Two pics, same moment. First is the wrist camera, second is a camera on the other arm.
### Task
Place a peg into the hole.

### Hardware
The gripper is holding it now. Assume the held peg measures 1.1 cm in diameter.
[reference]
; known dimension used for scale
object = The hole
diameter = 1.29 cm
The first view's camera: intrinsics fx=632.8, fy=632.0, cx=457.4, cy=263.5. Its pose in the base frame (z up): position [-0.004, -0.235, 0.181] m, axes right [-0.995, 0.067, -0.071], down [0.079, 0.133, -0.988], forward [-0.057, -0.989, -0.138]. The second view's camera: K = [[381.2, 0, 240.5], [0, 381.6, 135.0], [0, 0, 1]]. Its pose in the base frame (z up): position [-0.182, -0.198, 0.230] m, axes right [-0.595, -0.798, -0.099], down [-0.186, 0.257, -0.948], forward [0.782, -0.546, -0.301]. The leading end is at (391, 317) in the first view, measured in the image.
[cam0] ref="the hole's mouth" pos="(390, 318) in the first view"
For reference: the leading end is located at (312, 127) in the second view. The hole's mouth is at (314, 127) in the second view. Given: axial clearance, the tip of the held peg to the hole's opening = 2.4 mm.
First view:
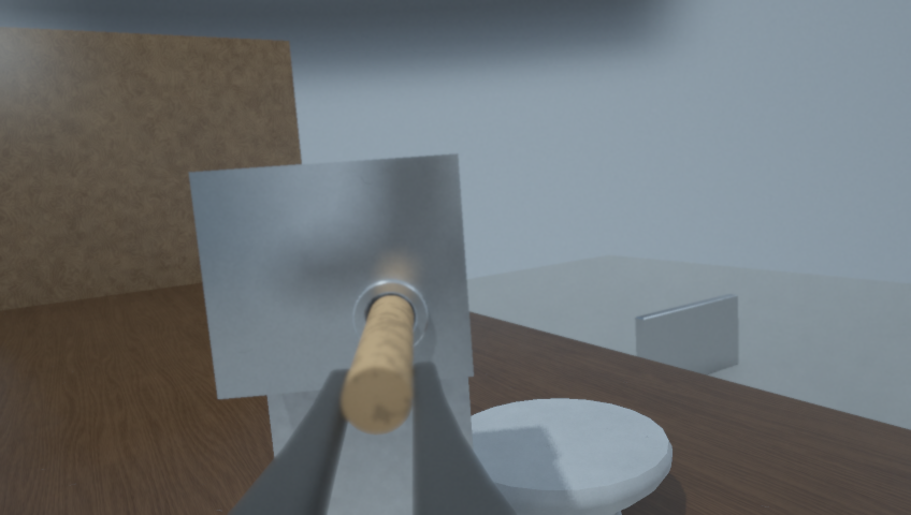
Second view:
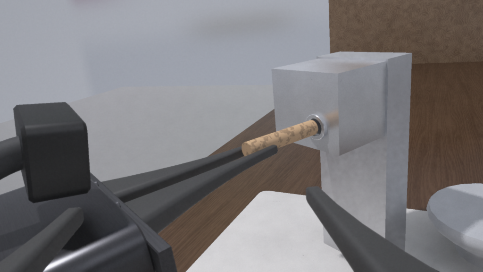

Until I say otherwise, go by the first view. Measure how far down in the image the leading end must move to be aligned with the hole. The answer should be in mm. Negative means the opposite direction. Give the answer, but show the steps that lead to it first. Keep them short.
Leading end at (391, 317), hole at (390, 318)
Gap along the axis ≈ 2.4 mm
Pushed straight in, it lands at (391, 315)
Its miss has a component of 2.7 px up in the image
Scale that way ≈ 3.86 px/mm
Offset = 2.7 / 3.86 = 0.7 mm
Final answer: 0.7

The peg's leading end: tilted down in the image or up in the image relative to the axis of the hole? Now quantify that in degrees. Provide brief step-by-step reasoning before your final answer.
Leading end at (391, 317)
50 mm back along its center line: (380, 380)
If it were straight, that would be at (380, 380)
The difference has a component of 0.1 px down in the image
At about 5.61 px/mm, that's 0.1 / 5.61 = 0.0 mm
Its rear end leans asin(0.0 / 50) = 0° that way
Final answer: 0 degrees

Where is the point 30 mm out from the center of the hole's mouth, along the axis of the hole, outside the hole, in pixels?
(385, 349)

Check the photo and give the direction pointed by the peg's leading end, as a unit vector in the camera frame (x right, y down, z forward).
[-0.07, -0.13, 0.99]

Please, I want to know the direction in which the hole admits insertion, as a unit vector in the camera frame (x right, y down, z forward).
[-0.07, -0.13, 0.99]

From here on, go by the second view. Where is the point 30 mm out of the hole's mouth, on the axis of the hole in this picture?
(284, 138)

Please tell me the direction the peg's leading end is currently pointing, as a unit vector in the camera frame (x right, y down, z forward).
[0.80, -0.26, 0.54]

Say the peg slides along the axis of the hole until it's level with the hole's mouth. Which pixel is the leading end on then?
(314, 126)
